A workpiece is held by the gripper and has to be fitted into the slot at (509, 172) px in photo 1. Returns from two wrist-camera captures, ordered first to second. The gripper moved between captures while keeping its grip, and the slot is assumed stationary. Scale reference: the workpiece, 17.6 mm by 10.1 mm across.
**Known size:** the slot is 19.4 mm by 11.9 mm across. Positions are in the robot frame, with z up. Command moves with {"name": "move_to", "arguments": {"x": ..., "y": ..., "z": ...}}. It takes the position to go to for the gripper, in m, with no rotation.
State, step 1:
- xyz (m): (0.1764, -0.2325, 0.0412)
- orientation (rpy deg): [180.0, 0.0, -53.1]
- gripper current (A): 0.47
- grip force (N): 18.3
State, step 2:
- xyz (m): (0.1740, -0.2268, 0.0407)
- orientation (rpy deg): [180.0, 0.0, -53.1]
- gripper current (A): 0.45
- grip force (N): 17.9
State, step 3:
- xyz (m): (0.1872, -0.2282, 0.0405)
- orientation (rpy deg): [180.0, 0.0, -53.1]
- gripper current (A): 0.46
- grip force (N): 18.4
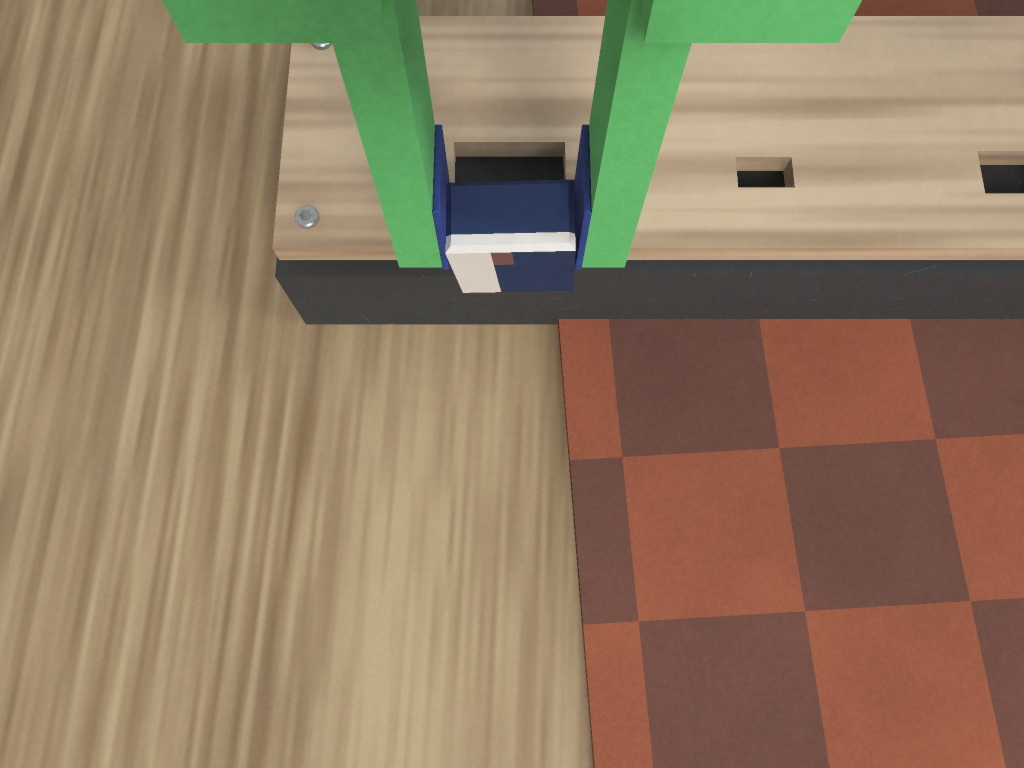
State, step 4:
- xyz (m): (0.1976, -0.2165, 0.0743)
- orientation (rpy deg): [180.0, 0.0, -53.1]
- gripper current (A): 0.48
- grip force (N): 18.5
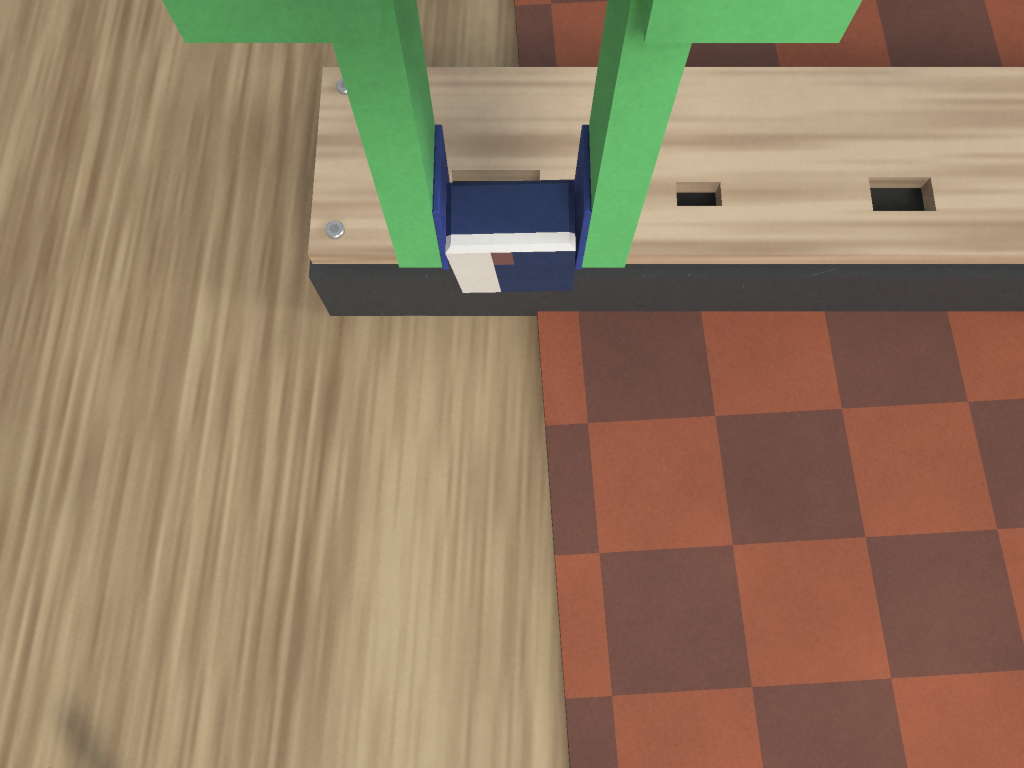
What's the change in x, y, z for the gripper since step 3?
(0.0104, 0.0117, 0.0338)
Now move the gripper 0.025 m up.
{"name": "move_to", "arguments": {"x": 0.1976, "y": -0.2165, "z": 0.0993}}
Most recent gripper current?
0.48 A
